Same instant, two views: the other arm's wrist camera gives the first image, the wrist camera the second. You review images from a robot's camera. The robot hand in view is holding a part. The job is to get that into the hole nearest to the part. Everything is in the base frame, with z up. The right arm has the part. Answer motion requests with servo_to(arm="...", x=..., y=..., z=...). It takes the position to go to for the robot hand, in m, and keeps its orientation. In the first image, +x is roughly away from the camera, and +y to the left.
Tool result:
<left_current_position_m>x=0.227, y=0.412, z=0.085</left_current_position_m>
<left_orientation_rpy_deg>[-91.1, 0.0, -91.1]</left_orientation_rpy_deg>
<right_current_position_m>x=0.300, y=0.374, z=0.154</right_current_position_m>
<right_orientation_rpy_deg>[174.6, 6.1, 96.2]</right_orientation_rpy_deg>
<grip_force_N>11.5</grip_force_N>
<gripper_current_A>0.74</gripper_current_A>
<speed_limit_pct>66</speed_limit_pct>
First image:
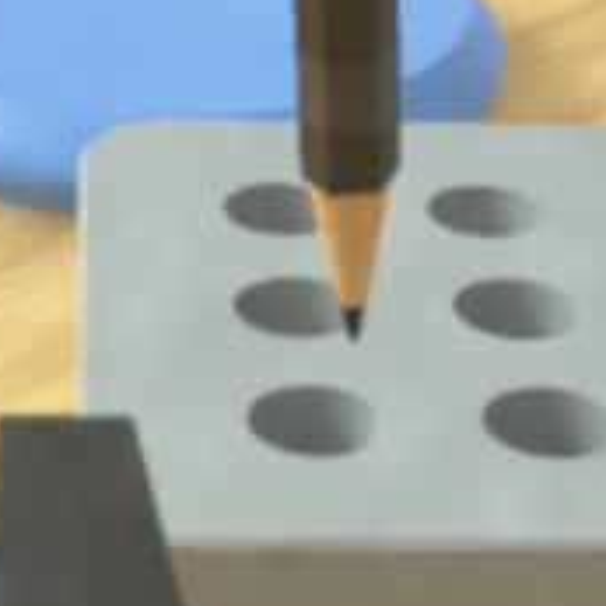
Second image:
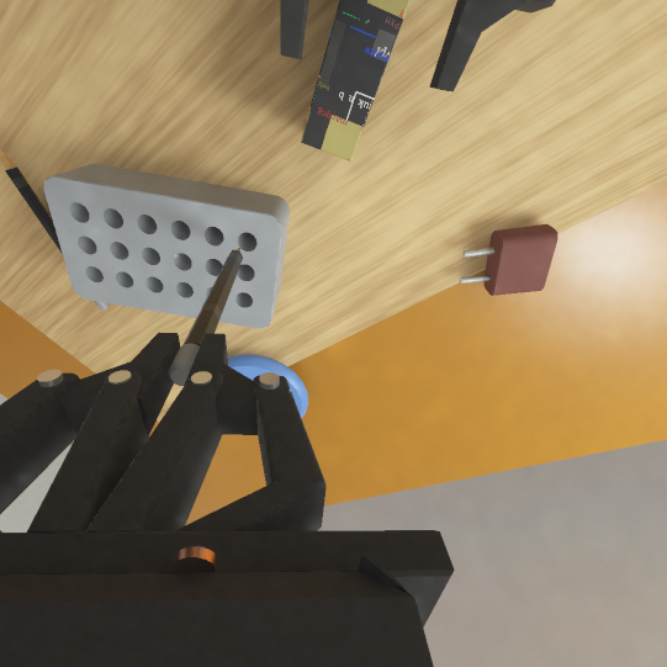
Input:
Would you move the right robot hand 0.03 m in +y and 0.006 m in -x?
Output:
servo_to(arm="right", x=0.294, y=0.404, z=0.154)

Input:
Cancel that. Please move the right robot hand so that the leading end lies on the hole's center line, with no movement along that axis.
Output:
servo_to(arm="right", x=0.298, y=0.377, z=0.154)
